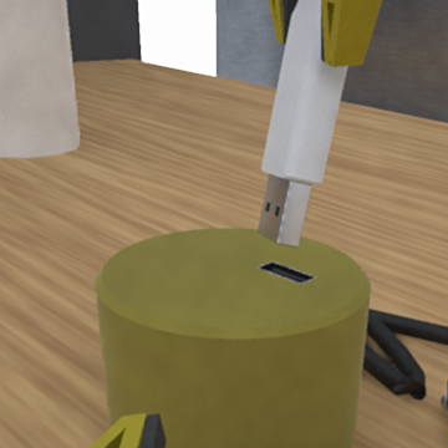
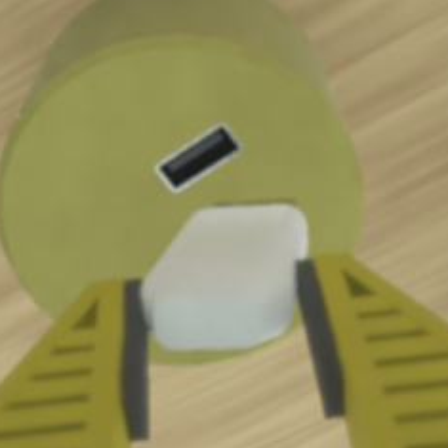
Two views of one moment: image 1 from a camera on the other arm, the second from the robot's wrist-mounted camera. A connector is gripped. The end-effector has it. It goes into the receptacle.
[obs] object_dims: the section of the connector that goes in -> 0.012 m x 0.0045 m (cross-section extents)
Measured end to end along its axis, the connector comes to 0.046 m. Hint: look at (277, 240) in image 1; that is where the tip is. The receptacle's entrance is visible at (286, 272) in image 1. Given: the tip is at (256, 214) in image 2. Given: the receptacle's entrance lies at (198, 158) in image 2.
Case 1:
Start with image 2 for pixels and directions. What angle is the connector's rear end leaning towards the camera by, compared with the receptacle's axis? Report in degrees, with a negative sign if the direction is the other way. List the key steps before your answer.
Tip at (256, 214)
30 mm back along its center line: (229, 274)
If it were straight, that would be at (269, 327)
The difference has a component of 49.9 px closer to the camera
At about 7.25 px/mm, that's 49.9 / 7.25 = 6.9 mm
Its rear end leans asin(6.9 / 30) = 13° that way, so its tip points farther from the camera
=> 13
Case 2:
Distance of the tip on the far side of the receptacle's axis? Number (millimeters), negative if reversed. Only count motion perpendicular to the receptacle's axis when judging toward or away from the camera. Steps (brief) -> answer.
Image 2: tip at (256, 214), receptacle at (198, 158)
Image 1: tip at (277, 240), receptacle at (286, 272)
Let g be the gap along the axis, d the offset away from image 2's camera, and s the offset to the right in image 2
s ≈ 8.2 mm
In image 2 it looks 8.1 mm out along the axis: 0.39 g + 0.92 d - 0.06 s = 8.1
In image 1 it looks 6.3 mm out along the axis: 0.93 g - 0.12 d - 0.35 s = 6.3
Solving: g = 10.5 mm, d = 4.9 mm
=> 4.9
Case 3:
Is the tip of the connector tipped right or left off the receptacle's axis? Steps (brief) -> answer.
Tip at (256, 214)
30 mm back along its center line: (229, 274)
If it were straight, that would be at (269, 327)
The difference has a component of 37.8 px left
At about 8.51 px/mm, that's 37.8 / 8.51 = 4.4 mm
Its rear end leans asin(4.4 / 30) = 8° that way, so its tip points right
=> Right
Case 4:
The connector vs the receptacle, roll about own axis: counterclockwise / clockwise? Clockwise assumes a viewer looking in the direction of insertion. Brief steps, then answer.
Across its tip, its midline runs from (216, 216) to (298, 212)
Matched to the receptacle, that would run from (223, 235) to (291, 193)
So it's rolled about 29° clockwise
=> Clockwise
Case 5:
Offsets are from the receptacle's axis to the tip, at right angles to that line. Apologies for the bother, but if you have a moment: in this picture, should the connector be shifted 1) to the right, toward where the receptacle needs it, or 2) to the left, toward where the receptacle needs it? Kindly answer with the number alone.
2
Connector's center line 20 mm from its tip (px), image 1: (299, 135)
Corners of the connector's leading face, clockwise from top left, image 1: (256, 232), (276, 236), (298, 247), (277, 244)
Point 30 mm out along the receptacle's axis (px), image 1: (292, 128)
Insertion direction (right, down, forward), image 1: [-0.05, 0.87, 0.50]
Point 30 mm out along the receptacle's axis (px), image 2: (198, 252)
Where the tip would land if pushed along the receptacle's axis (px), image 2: (253, 184)
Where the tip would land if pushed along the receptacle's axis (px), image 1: (275, 289)
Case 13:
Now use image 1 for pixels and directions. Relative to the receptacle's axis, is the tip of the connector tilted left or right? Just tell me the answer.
Left
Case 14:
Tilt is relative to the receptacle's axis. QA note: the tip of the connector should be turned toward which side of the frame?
Right
